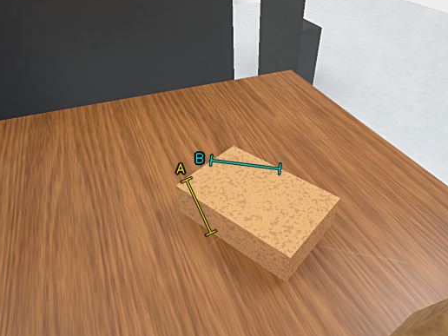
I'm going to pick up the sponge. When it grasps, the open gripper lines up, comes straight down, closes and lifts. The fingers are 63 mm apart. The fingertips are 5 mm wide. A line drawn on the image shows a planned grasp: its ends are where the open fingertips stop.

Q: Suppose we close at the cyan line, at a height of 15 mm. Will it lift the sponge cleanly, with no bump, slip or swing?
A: No.
